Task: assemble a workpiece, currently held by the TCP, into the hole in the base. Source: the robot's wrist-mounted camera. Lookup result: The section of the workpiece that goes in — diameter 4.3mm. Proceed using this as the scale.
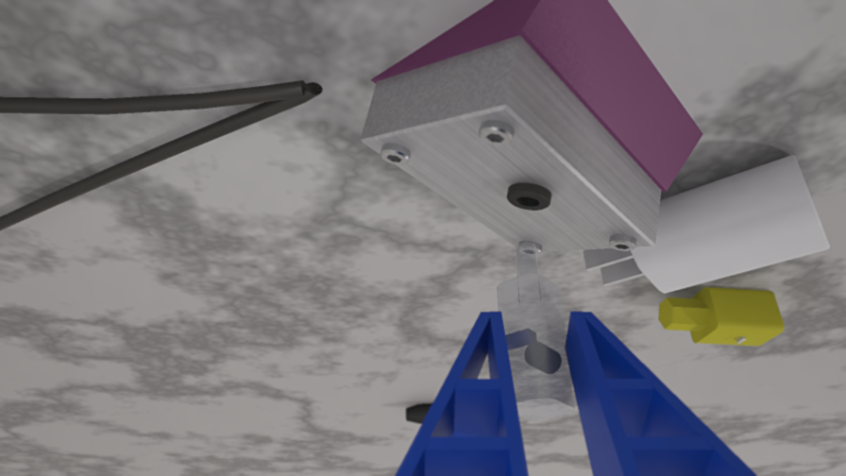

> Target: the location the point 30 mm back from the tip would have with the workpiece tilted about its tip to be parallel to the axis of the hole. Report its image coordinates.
(499,391)
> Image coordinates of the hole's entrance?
(528,202)
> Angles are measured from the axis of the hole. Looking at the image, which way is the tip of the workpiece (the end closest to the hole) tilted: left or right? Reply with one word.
left
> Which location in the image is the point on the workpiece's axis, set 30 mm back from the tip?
(537,388)
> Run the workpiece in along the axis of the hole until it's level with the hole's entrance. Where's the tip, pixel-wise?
(532,203)
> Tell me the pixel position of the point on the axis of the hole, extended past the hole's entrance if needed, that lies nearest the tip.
(520,246)
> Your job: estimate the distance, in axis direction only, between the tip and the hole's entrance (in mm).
10.2 mm
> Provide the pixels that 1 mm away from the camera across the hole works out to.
1.9
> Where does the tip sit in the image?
(525,247)
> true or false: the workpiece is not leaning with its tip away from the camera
false
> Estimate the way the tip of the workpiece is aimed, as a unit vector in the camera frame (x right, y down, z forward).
[0.00, -0.85, 0.52]
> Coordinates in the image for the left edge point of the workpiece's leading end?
(514,247)
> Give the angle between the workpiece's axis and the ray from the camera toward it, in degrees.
60°
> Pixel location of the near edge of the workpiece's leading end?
(525,242)
